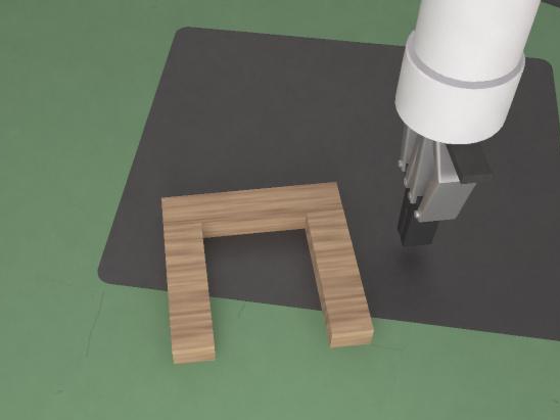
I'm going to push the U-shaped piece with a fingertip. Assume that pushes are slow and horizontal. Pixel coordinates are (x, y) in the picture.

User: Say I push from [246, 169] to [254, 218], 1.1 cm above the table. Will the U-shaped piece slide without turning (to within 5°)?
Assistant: Yes.
